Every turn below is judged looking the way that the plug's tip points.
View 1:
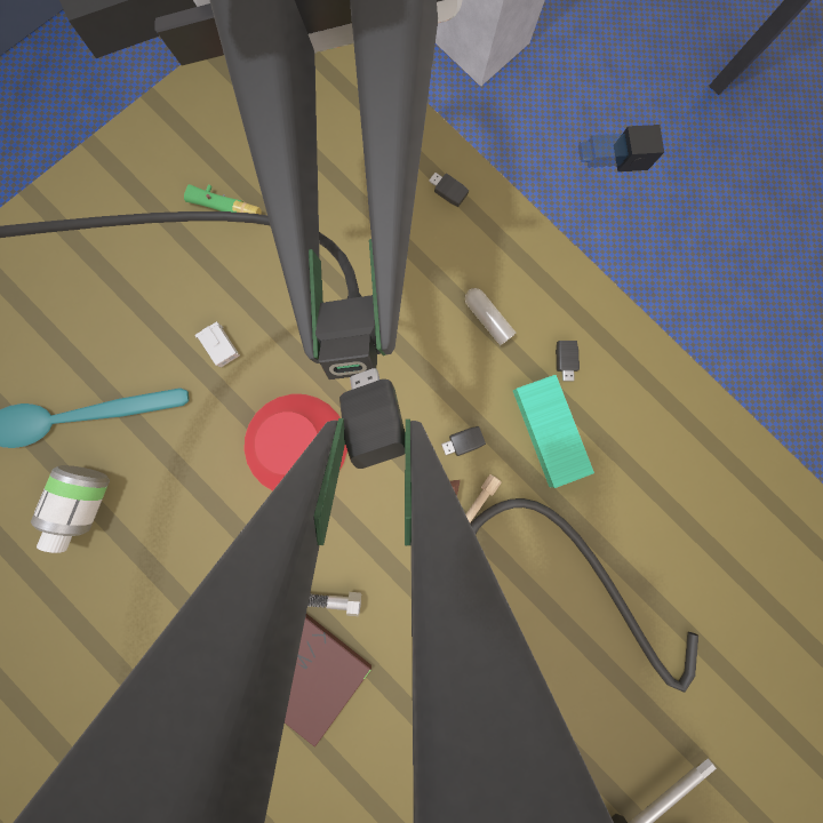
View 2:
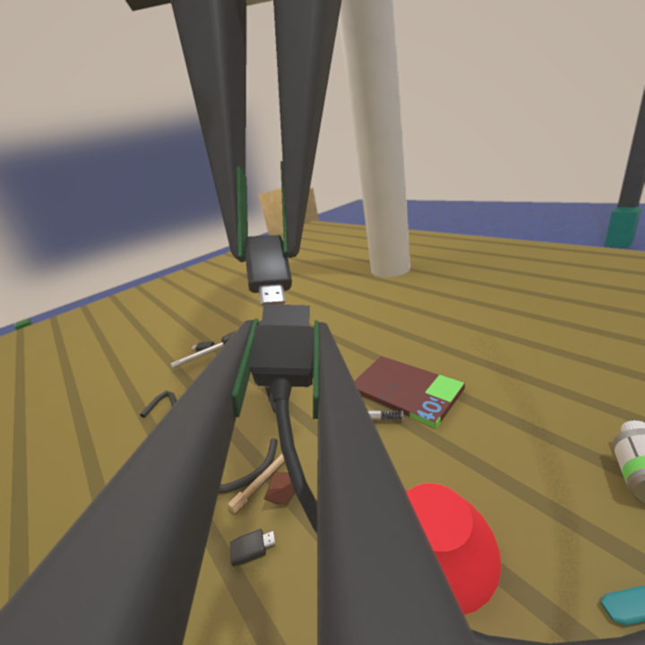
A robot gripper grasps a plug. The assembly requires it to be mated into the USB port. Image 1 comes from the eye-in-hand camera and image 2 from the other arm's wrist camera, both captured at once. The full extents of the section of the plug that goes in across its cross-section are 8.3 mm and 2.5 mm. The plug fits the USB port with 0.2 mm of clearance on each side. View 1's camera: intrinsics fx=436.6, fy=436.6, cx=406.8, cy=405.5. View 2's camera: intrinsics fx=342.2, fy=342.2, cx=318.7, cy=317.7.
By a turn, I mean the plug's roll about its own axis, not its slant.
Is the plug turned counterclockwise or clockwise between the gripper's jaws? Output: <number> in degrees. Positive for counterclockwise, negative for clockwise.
17
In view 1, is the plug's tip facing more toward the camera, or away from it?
away
